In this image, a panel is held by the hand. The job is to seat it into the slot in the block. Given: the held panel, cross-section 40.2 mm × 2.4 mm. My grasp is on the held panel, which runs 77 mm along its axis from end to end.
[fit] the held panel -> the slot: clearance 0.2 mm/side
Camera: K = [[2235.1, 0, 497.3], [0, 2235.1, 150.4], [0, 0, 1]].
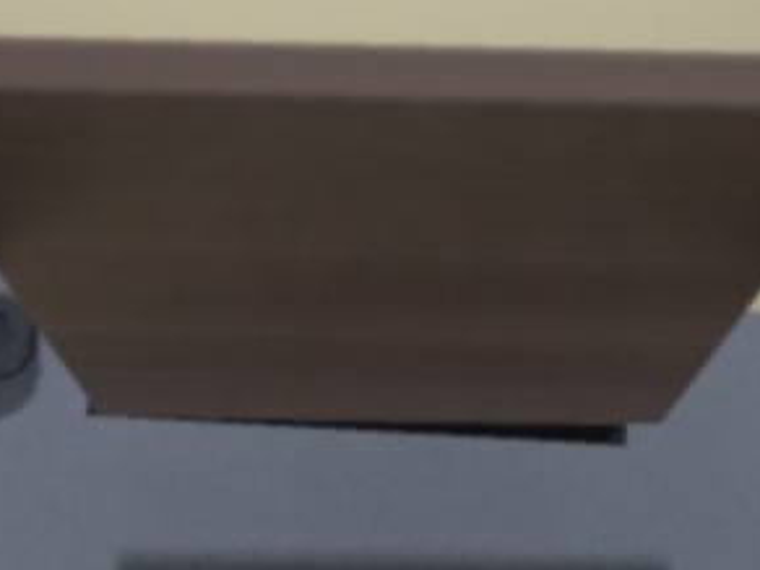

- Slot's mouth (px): [358, 413]
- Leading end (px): [382, 404]
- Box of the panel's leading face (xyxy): [101, 383, 660, 425]
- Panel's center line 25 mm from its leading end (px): [384, 335]
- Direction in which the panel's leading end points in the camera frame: [-0.05, 0.28, 0.96]
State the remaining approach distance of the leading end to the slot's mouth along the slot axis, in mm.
Can't tell exactly when looking along the axis: probably 0 to 17 mm. A side view would settle it.
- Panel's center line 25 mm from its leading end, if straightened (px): [384, 335]
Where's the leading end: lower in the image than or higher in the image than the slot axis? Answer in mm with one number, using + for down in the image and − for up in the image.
0.5
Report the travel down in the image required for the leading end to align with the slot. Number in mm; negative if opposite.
-0.5
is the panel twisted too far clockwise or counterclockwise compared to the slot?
counterclockwise
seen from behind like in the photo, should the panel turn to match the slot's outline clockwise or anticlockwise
clockwise
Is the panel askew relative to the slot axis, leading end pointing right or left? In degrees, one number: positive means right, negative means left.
0
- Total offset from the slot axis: 1.8 mm
